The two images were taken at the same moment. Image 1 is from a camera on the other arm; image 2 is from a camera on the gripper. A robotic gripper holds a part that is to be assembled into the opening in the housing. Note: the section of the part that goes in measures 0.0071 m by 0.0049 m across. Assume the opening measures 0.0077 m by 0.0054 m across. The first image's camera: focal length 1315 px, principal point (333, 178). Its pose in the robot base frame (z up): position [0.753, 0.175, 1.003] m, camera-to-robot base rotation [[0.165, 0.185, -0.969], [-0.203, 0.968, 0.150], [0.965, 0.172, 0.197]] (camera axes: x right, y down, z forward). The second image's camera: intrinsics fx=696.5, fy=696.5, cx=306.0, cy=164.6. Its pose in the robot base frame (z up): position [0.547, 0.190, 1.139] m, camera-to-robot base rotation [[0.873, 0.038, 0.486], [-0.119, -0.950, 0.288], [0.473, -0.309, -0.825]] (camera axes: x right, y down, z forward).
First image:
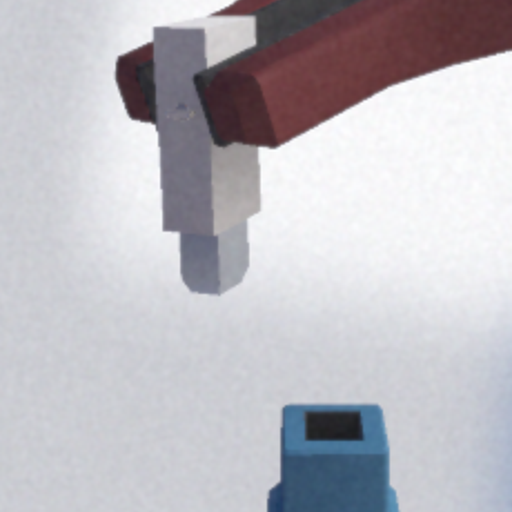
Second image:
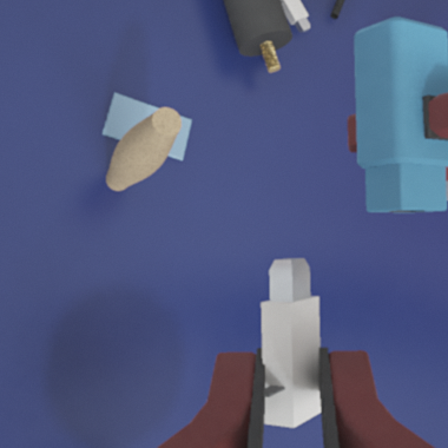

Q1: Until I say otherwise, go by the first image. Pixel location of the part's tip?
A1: (216, 287)
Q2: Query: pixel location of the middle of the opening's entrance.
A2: (333, 425)
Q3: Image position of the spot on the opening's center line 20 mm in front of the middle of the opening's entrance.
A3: (333, 228)
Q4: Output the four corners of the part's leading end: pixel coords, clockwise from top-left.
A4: (190, 292), (213, 279), (241, 282), (219, 295)
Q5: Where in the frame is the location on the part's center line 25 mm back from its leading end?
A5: (206, 65)
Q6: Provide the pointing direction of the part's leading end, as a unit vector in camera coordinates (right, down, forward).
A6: [0.02, 0.98, 0.22]
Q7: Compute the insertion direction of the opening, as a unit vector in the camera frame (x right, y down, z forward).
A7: [0.00, 0.98, 0.19]
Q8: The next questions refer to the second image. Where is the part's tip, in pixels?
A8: (289, 259)
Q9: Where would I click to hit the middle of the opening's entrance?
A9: (406, 211)
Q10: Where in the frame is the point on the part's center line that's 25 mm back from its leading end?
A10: (293, 391)
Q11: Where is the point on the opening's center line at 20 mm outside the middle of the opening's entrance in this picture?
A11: (410, 314)
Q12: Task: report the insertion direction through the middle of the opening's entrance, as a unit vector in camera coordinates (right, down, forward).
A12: [-0.02, -0.99, 0.11]
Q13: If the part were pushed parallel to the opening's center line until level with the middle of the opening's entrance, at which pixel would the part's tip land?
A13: (288, 213)
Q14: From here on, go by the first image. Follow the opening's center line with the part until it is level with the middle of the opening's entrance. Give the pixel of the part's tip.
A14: (217, 362)
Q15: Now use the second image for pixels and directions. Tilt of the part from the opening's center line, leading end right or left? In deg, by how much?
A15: 0 deg
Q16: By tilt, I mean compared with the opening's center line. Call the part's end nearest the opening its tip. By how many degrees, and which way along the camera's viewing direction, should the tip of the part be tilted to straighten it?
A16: 2° away from the camera
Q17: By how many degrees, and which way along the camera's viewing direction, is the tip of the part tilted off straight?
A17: 2° toward the camera
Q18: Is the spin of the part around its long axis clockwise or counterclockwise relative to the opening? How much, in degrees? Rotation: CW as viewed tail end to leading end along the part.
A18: clockwise, 25 deg
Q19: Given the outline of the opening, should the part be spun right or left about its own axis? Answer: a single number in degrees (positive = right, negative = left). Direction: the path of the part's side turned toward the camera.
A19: -25
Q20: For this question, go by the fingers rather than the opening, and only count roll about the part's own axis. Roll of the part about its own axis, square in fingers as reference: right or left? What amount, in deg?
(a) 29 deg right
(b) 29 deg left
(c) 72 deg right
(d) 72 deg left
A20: b
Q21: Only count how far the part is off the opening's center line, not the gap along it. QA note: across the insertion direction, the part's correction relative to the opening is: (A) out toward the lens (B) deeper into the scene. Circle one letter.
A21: B
